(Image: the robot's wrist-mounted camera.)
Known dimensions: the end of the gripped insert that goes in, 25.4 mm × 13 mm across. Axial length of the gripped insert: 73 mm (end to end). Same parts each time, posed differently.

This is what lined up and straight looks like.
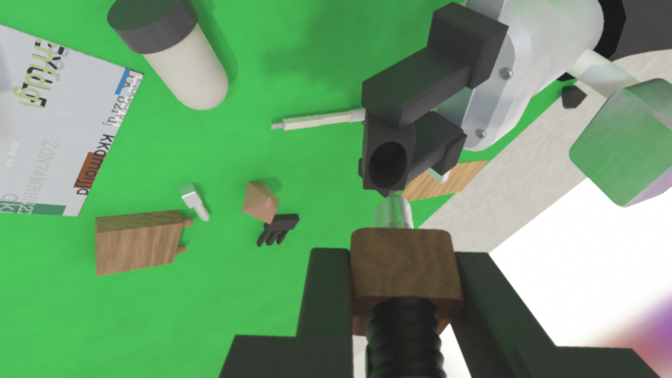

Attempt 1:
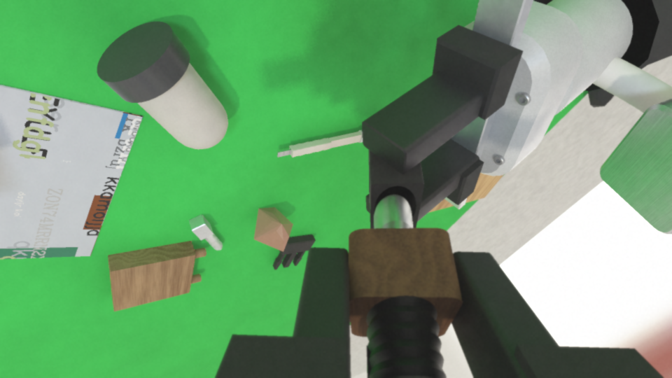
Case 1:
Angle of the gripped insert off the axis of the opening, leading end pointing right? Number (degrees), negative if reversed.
0

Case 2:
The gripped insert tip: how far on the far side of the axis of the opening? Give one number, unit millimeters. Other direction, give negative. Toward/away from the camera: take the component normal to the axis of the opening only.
-1.6

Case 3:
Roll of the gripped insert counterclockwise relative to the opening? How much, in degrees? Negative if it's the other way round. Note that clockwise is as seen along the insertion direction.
0

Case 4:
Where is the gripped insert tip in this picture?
(392, 215)

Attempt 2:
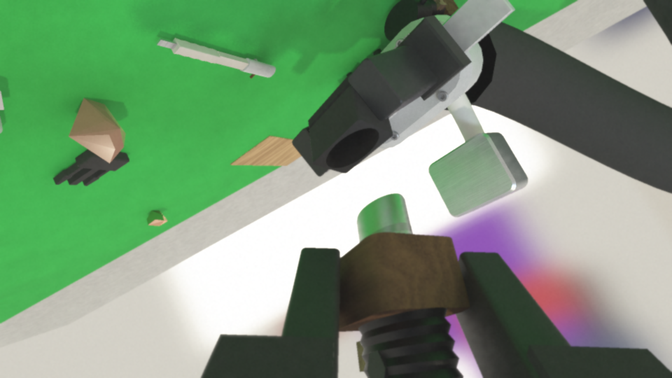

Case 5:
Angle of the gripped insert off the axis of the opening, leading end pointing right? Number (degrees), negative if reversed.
2

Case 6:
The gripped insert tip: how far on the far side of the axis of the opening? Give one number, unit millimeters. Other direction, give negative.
-1.4

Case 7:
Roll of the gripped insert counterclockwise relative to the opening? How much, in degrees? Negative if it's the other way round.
13

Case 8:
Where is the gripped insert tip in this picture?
(379, 209)

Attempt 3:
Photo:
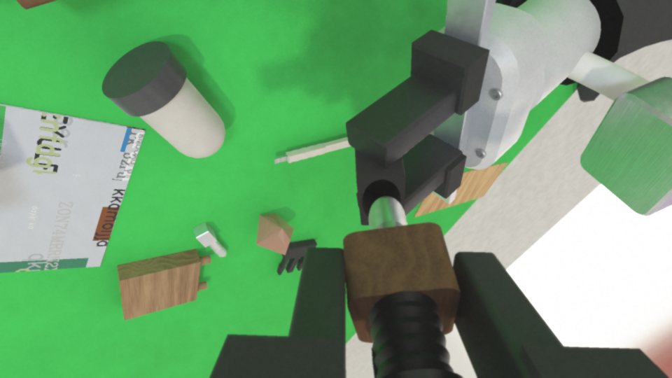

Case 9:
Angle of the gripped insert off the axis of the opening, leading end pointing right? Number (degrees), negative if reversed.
-3

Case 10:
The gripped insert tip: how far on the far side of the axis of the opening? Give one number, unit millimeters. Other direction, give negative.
-5.3

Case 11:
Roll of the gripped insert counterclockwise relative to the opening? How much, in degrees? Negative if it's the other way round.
3

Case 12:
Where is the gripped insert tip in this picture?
(386, 218)

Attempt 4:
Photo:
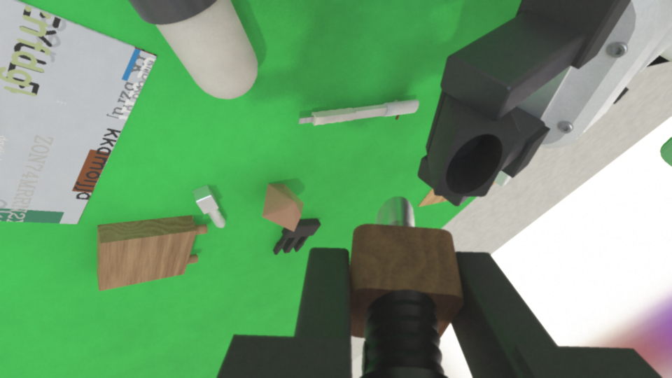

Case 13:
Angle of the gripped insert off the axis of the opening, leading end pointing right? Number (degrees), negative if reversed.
1

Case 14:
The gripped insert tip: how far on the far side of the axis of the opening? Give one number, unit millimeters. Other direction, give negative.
16.5

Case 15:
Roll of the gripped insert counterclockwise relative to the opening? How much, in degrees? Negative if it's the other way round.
-1

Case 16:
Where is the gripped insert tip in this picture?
(394, 218)

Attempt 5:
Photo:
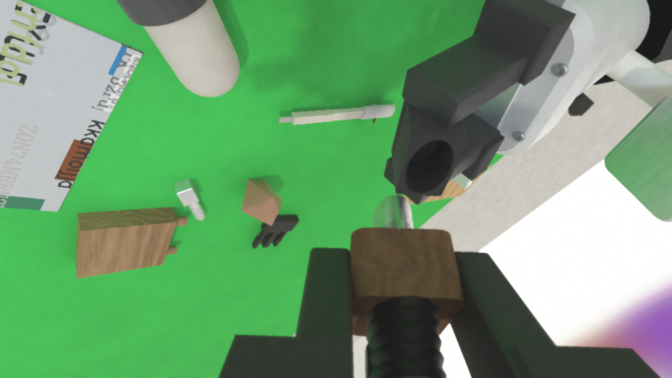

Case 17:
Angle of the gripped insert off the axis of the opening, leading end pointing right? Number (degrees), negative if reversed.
0

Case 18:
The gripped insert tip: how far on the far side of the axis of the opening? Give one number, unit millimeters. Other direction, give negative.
9.2

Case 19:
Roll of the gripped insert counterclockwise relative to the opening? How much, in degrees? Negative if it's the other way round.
3

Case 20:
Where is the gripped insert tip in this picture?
(391, 215)

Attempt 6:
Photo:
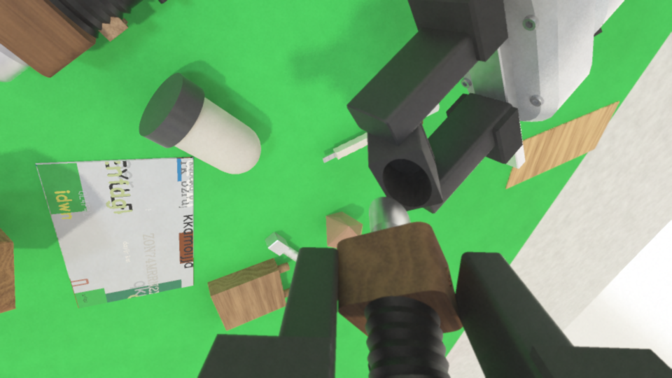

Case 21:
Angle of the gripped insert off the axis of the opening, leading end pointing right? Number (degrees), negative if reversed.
-3

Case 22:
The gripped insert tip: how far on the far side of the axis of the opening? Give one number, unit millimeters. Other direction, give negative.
9.7

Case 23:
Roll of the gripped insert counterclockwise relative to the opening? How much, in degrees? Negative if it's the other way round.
-1

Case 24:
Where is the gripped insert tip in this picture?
(389, 216)

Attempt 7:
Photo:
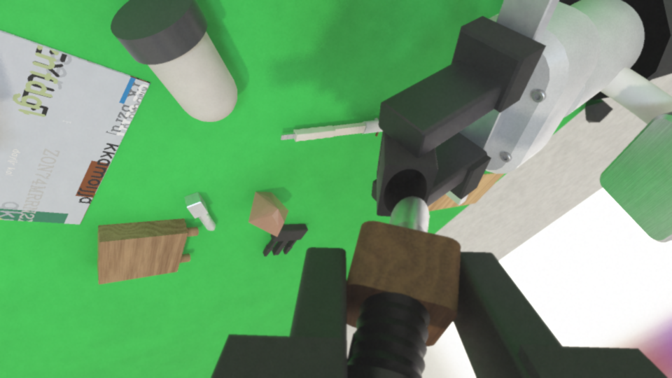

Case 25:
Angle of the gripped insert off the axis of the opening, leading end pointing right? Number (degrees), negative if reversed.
11

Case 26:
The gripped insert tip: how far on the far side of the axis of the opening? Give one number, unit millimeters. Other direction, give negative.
2.6

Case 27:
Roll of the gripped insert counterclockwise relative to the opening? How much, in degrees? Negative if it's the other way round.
0

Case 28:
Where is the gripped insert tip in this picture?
(409, 217)
